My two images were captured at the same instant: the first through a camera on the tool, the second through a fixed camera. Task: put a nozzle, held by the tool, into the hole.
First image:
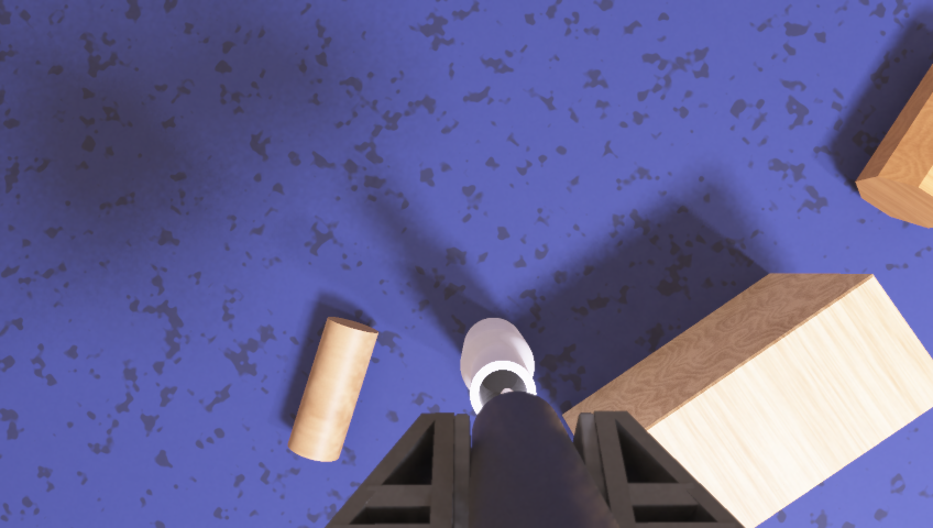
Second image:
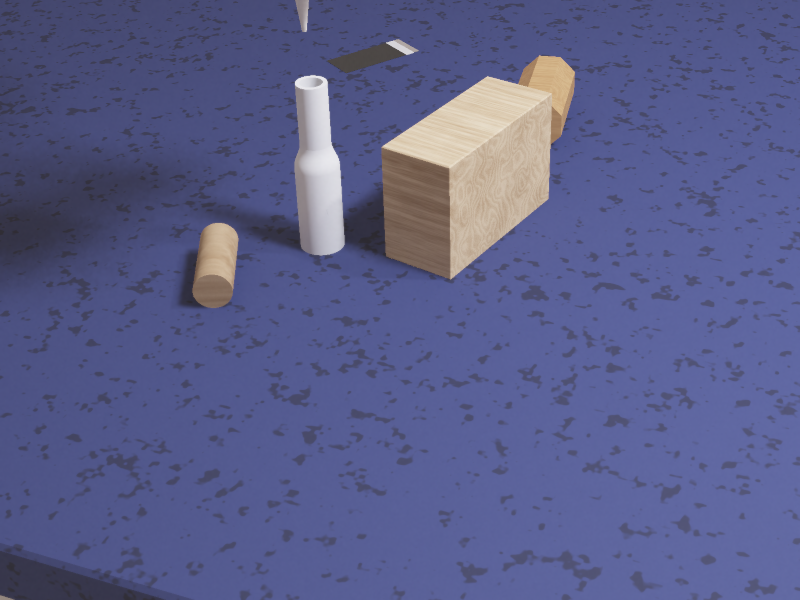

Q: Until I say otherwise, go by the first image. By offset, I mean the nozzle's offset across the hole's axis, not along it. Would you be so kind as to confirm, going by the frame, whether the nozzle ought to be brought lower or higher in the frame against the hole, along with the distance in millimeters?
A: Lower, 5 mm
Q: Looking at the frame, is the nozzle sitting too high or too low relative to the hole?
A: Too high
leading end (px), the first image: (507, 393)
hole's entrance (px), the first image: (502, 393)
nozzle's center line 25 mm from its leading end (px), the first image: (514, 424)
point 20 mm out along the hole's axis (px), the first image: (506, 413)
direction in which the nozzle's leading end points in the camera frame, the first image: [0.02, 0.01, 1.00]
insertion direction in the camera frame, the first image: [0.02, 0.01, 1.00]
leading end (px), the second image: (304, 31)
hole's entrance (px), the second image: (311, 82)
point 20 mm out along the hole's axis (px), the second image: (308, 42)
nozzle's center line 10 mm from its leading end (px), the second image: (302, 10)
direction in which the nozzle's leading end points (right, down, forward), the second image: [0.03, 0.83, 0.55]
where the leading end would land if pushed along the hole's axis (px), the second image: (307, 78)
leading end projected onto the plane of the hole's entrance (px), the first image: (502, 373)
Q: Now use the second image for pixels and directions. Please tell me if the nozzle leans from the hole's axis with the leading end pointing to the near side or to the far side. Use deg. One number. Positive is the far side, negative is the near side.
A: 0
